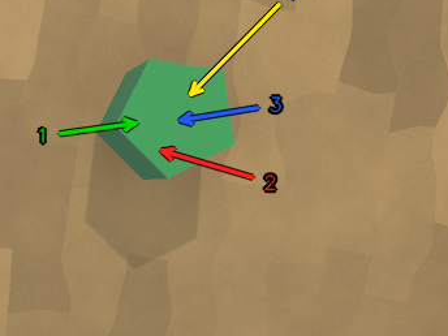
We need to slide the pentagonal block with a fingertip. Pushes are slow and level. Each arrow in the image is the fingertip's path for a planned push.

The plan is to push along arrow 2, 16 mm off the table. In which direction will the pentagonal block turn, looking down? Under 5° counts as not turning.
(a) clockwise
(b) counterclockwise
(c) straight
a
